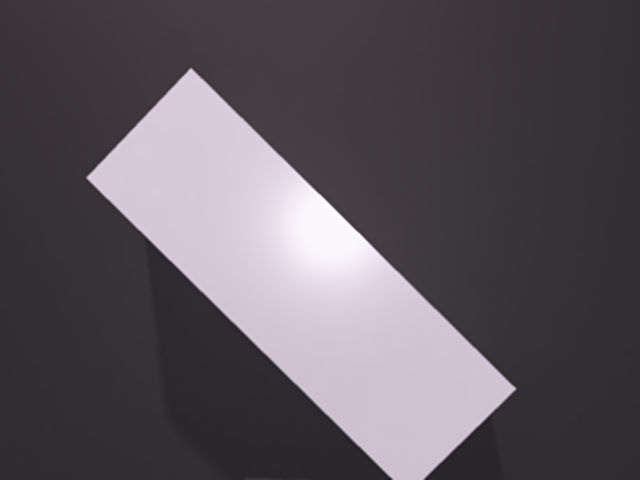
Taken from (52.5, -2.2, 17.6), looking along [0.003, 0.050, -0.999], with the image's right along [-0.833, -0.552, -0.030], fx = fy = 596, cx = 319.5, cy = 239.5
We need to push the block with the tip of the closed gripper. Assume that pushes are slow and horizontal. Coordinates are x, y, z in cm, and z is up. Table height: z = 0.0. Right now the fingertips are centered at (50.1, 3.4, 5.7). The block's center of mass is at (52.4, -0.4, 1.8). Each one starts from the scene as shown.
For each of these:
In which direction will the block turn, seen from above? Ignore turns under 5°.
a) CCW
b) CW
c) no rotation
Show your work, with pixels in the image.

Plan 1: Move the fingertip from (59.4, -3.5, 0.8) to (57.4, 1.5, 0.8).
Center of mass: (304, 275)
Path: (160, 40) to (123, 230)
Looking along the push, its line passes 5.3 cm right of the center of mass.
Pushing on the right turns it counterclockwise.
Answer: a

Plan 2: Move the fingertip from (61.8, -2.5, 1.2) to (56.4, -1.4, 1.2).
Center of mass: (304, 275)
Path: (61, 20) to (205, 163)
Looking along the push, its line passes 0.2 cm left of the center of mass.
That leaves almost no lever to turn it.
Answer: c

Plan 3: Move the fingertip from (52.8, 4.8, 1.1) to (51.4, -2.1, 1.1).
Center of mass: (304, 275)
Path: (192, 419) to (368, 242)
Looking along the push, its line passes 0.6 cm right of the center of mass.
Pushing on the right turns it counterclockwise.
Answer: a

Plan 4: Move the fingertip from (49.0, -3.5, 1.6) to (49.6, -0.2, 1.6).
Center of mass: (304, 275)
Path: (478, 248) to (388, 337)
Looking along the push, its line passes 2.8 cm left of the center of mass.
Pushing on the left turns it clockwise.
Answer: b

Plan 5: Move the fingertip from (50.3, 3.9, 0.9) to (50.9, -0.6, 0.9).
Center of mass: (304, 275)
Path: (284, 437) to (355, 295)
Looking along the push, its line passes 1.5 cm right of the center of mass.
Pushing on the right turns it counterclockwise.
Answer: a

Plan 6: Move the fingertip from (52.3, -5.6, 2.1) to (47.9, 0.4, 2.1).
Center of mass: (304, 275)
Path: (418, 110) to (432, 397)
Looking along the push, its line passes 3.2 cm left of the center of mass.
Pushing on the left turns it clockwise.
Answer: b
